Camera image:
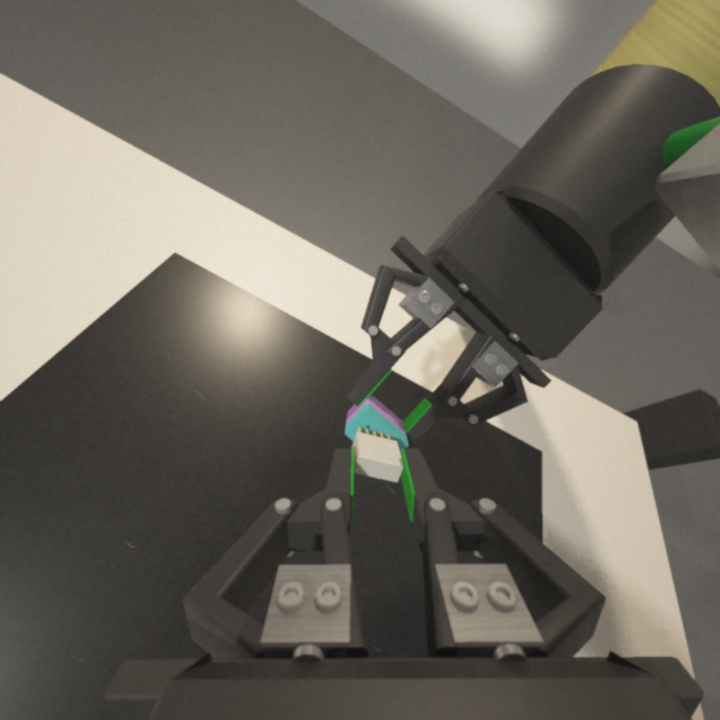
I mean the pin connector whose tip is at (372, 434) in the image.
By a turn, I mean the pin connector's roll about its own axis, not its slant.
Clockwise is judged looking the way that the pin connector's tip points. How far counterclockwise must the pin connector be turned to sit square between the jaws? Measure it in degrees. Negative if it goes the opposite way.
+16.4
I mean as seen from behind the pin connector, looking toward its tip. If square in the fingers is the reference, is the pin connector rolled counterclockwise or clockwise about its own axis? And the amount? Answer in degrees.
clockwise, 16.4 degrees
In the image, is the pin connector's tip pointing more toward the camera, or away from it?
away
